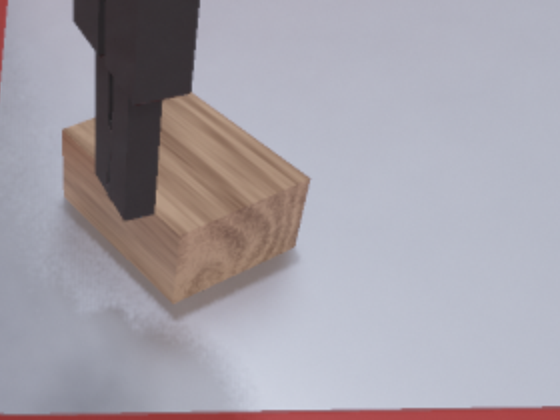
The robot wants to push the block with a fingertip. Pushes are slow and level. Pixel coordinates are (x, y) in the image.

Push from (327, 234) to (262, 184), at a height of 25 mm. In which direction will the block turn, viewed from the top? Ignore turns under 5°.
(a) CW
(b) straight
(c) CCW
c
